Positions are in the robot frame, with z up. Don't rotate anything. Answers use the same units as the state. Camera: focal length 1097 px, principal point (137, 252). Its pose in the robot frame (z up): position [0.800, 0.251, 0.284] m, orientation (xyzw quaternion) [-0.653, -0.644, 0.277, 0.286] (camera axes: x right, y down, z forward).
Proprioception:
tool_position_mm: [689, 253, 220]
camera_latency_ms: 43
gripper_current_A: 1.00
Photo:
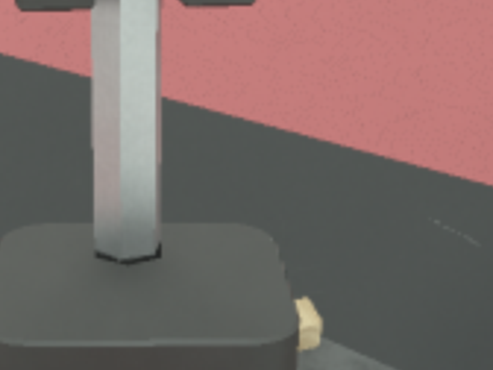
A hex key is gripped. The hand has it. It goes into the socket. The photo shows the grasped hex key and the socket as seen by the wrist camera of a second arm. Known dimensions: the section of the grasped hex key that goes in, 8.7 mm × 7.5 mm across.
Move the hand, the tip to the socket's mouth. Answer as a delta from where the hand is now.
[0, 0, 0]
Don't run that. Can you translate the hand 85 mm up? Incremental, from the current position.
[0, 0, 85]
